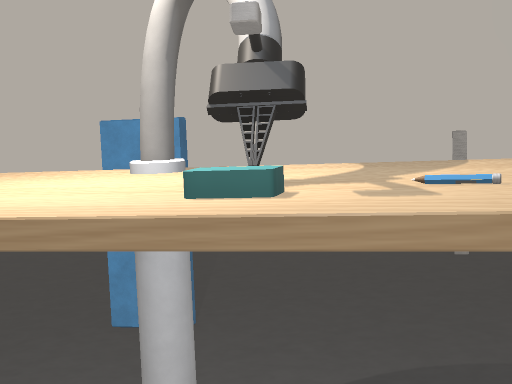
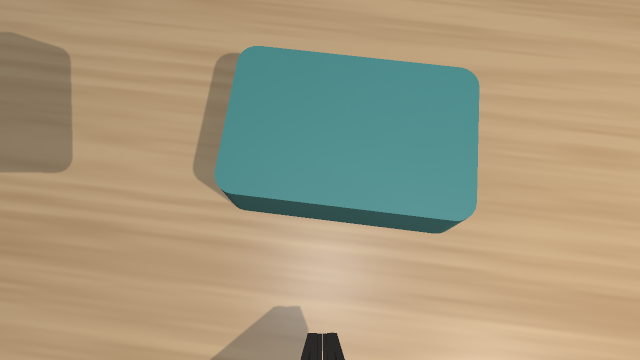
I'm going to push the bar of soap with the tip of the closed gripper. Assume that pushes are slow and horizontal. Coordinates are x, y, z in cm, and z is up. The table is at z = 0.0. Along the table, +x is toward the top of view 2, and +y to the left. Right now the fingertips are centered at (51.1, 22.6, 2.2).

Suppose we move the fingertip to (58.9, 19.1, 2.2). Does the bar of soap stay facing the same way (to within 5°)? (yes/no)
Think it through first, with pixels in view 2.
The push goes from (322, 342) to (412, 125).
In view 2, it goes mostly up.
The center of mass is at (348, 141). Projected to the push's height, it's at (350, 132).
The push's line passes right of the center of mass.
Pushing up, right of the center of mass, turns it counterclockwise.
Answer: no
